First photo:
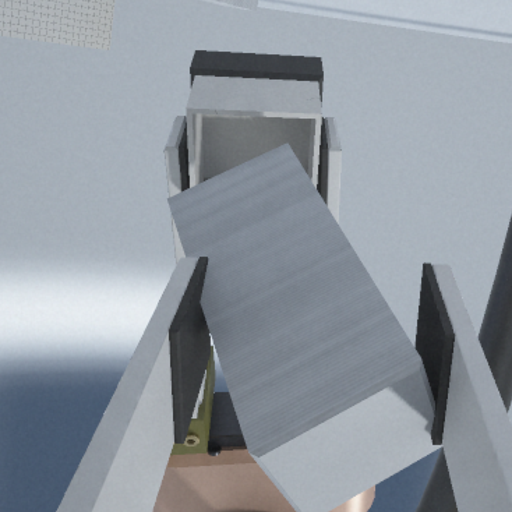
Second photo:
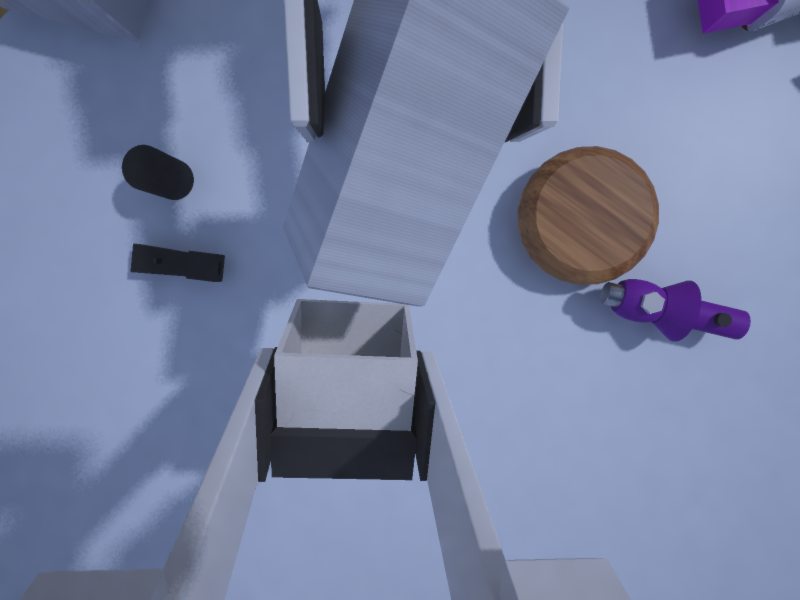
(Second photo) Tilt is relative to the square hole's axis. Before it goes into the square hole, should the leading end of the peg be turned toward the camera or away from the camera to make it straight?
toward
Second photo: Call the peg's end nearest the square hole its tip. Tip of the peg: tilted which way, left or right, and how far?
18° to the left
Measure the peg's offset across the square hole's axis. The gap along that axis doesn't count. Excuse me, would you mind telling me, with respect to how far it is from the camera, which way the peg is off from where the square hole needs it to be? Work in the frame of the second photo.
Too near the camera
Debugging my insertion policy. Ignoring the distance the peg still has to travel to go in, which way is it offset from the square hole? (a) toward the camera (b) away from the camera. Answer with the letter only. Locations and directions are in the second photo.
a
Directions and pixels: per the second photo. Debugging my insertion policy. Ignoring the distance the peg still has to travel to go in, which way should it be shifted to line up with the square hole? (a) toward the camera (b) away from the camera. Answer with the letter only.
b
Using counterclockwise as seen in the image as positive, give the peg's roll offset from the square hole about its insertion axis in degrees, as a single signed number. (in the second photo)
21
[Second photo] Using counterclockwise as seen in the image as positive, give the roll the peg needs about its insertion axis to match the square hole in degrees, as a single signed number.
-21
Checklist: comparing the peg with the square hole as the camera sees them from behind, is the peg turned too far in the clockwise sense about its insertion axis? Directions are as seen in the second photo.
No
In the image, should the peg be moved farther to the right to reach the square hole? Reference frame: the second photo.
Yes
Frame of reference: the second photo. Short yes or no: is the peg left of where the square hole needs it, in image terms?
Yes
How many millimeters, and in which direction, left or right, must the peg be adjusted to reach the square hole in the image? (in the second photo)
1 mm, right
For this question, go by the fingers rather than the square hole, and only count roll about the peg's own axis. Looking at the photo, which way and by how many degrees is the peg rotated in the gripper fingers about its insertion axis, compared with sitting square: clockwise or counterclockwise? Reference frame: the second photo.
counterclockwise, 18°
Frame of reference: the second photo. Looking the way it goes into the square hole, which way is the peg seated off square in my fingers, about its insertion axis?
Counterclockwise
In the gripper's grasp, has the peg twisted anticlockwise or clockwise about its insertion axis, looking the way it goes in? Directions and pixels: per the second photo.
Anticlockwise
